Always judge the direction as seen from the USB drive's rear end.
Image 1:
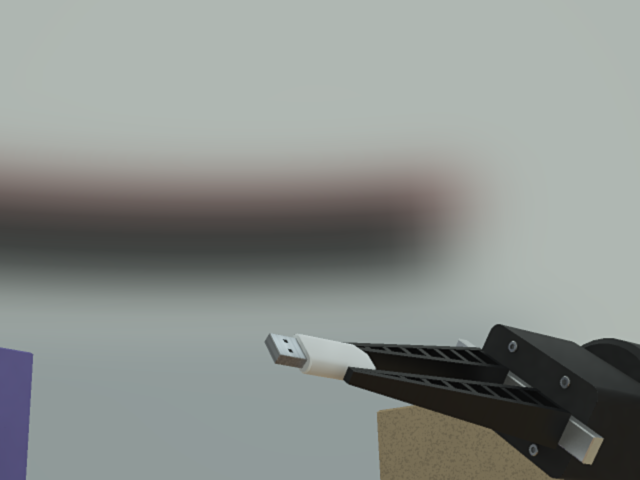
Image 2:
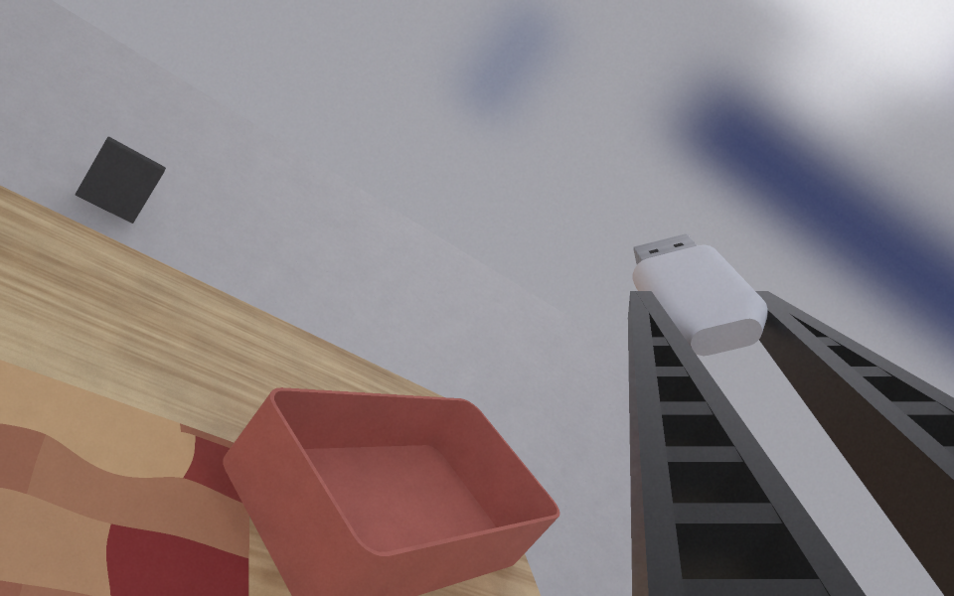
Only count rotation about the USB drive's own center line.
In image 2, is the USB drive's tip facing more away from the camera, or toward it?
Away

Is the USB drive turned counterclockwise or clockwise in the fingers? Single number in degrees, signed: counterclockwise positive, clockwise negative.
15

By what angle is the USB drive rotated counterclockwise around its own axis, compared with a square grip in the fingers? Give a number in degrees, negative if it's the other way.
15
